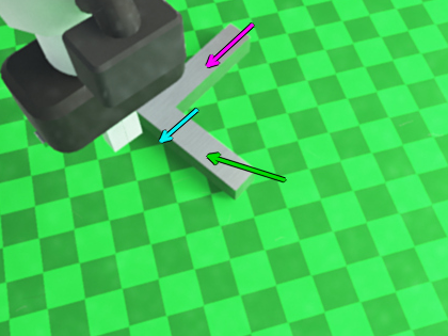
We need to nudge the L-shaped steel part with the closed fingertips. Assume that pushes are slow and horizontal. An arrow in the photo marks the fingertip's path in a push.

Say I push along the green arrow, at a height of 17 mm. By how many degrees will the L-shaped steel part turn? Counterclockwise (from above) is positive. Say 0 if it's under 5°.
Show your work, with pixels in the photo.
The push goes from [284, 179] to [209, 156].
In the photo, it goes mostly left.
The center of mass is at [198, 108].
The push's line passes below the center of mass.
Pushing left, below the center of mass, turns it clockwise.
Answer: -18
